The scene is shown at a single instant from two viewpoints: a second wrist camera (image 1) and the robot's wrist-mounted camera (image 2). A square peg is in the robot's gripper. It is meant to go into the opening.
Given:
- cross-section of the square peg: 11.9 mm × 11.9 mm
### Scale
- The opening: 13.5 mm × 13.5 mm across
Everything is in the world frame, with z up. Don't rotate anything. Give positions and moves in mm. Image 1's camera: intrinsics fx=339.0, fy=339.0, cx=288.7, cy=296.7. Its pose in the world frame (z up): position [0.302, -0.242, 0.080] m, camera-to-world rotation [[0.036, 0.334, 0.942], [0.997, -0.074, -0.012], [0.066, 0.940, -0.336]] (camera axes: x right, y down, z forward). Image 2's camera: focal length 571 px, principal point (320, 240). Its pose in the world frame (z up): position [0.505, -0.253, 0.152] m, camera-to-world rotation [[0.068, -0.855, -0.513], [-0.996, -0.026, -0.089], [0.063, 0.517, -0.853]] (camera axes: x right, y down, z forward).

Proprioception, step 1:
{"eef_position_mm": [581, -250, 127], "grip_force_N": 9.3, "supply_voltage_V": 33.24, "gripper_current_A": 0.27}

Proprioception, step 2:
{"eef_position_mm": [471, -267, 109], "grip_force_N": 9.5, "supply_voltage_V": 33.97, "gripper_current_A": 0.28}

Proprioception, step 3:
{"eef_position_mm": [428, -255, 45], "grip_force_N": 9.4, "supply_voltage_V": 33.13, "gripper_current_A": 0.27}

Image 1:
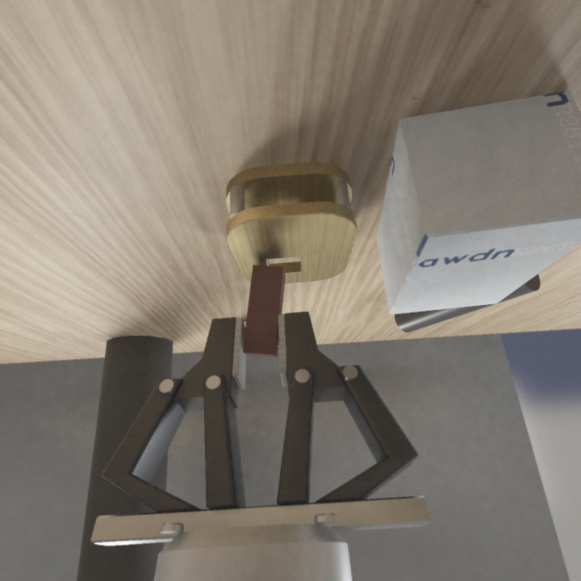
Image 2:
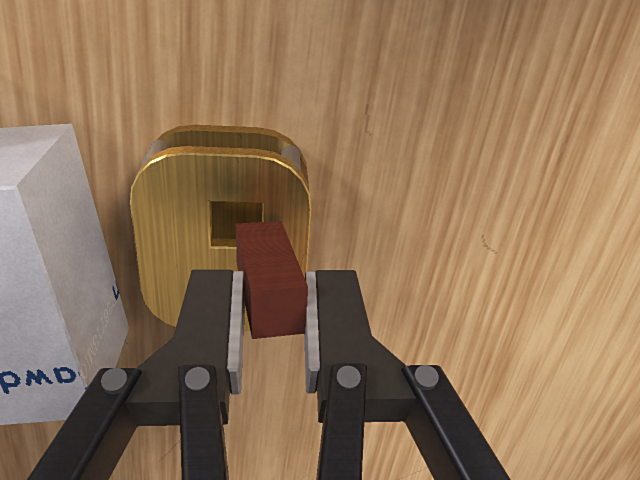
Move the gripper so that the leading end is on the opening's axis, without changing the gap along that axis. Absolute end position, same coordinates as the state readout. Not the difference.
[431, -249, 45]
